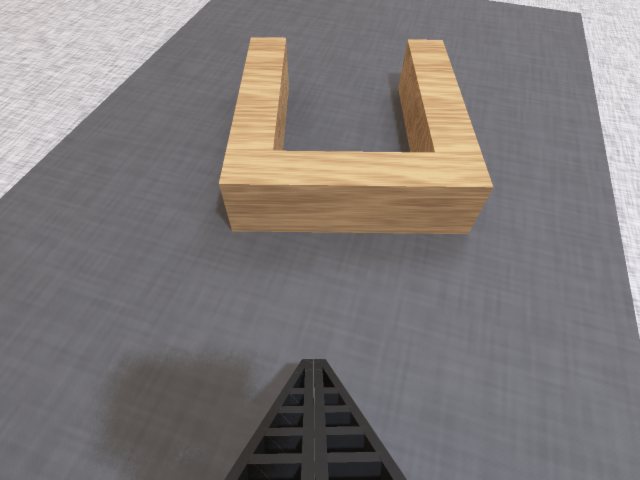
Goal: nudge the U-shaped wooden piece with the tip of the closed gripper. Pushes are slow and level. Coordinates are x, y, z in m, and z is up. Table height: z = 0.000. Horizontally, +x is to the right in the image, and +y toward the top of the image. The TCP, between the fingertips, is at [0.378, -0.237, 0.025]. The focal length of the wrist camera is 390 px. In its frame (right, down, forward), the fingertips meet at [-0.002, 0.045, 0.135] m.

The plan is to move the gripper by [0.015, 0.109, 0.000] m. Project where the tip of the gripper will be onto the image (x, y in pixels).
[345, 155]

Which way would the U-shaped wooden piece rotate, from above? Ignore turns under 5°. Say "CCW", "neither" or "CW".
neither

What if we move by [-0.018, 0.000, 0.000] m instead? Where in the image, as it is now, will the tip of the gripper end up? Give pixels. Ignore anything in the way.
[261, 370]

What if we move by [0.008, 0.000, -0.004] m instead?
[336, 373]

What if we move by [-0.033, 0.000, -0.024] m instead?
[229, 389]
